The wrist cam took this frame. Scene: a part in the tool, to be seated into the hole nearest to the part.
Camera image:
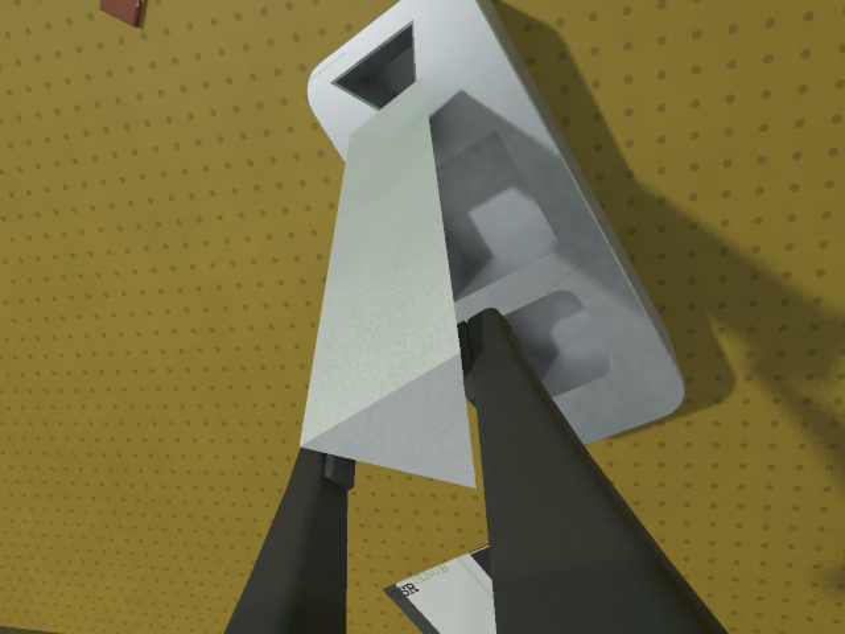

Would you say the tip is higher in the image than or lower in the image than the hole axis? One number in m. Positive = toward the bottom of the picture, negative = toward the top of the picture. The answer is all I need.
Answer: 0.0131
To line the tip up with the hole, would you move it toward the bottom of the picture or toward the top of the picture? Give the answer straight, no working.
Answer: up
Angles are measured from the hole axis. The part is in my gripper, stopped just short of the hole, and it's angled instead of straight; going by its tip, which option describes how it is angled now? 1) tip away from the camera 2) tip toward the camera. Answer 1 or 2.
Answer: 1
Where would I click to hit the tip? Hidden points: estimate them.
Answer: (402, 126)
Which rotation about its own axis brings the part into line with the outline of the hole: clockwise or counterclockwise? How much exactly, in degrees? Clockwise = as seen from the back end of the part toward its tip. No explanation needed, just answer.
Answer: clockwise, 3°
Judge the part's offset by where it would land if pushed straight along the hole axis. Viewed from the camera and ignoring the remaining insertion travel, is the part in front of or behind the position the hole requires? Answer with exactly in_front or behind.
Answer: in_front
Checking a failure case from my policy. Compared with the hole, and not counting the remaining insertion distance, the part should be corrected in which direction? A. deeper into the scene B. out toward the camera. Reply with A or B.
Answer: A
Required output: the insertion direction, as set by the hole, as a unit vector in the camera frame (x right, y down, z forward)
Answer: [0.23, -0.40, 0.89]
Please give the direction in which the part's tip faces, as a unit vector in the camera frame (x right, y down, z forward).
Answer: [-0.04, -0.60, 0.80]
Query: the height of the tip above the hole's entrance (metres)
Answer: 0.0112 m
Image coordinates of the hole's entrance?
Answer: (386, 80)
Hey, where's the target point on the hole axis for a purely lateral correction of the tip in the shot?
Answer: (375, 82)
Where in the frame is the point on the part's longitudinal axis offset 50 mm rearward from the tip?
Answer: (404, 209)
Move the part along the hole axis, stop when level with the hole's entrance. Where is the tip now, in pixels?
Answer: (412, 122)
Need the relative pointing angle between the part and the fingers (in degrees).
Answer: 0°
